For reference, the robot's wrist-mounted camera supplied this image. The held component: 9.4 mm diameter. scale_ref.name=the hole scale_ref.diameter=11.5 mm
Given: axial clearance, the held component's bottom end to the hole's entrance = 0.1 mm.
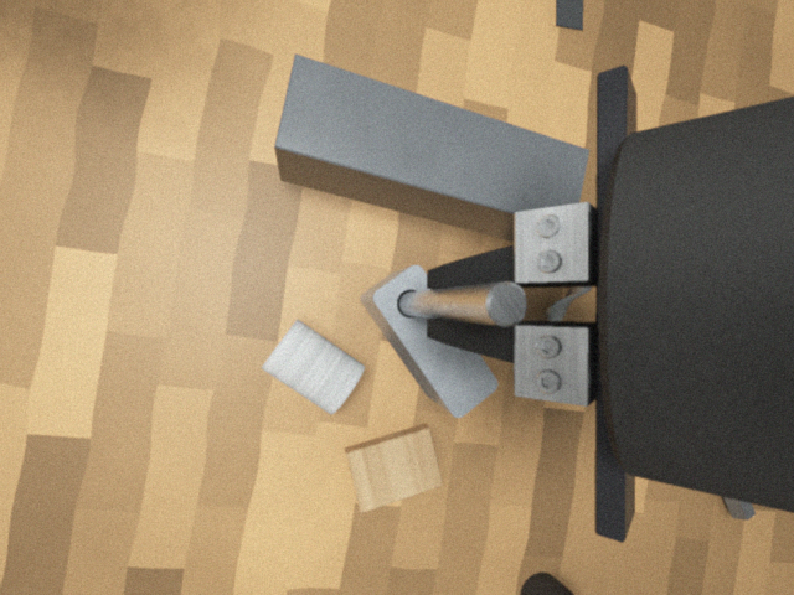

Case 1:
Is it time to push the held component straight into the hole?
Yes. It's lined up and straight, so guide it straight in.
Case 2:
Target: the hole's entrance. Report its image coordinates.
(410, 303)
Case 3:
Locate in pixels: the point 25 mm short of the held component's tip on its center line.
(429, 303)
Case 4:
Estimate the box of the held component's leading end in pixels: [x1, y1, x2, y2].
[400, 293, 420, 313]
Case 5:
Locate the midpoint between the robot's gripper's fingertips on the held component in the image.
(430, 303)
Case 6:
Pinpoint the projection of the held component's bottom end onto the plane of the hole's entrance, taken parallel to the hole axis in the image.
(410, 303)
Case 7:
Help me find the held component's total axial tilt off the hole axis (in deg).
0
